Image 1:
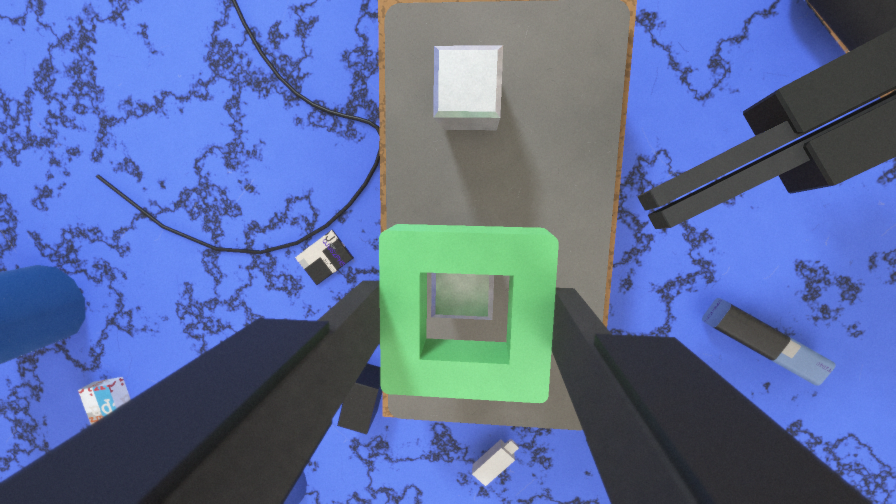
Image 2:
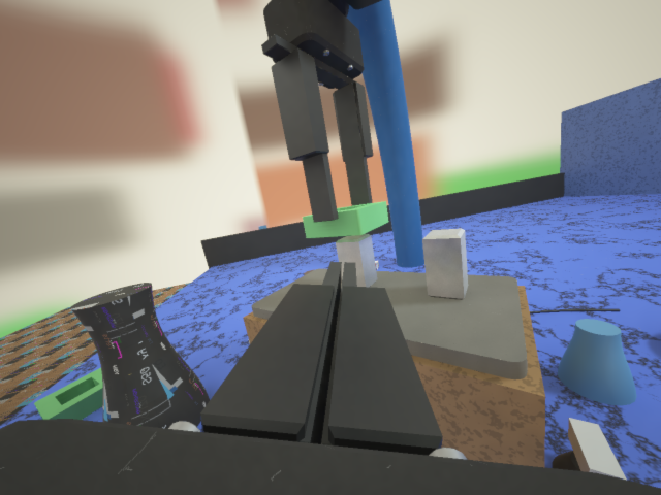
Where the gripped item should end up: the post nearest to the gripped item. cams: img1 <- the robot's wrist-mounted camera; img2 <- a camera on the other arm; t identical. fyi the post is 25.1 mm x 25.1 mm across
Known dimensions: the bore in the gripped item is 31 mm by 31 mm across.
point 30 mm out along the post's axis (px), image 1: x=457, y=313

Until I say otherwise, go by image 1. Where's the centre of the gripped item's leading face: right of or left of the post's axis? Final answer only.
right
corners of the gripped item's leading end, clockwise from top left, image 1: x=391, y=223, x=549, y=227, x=540, y=377, x=392, y=369
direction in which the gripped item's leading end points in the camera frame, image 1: [0.09, -0.19, 0.98]
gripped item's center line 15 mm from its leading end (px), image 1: x=465, y=314
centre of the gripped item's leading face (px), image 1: x=467, y=301

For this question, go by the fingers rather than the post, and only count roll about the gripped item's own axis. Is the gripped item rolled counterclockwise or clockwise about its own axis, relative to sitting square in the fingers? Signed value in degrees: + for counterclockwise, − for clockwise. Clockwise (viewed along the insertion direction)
0

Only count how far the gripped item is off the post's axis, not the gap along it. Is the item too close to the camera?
No.

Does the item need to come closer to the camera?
Yes.
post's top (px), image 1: x=462, y=290
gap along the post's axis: 7.6 mm

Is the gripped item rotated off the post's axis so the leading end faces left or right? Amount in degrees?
0°
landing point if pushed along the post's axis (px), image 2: x=349, y=237
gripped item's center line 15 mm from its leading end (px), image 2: x=345, y=214
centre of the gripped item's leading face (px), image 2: x=348, y=229
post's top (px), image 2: x=353, y=237
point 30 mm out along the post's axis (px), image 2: x=348, y=205
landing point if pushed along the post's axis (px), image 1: x=467, y=296

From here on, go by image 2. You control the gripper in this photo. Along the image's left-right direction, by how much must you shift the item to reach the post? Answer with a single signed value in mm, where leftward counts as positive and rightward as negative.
-3.3 mm

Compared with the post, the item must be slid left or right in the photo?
Right

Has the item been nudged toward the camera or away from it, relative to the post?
Toward it

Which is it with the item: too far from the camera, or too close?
Too close to the camera, 0.7 mm.
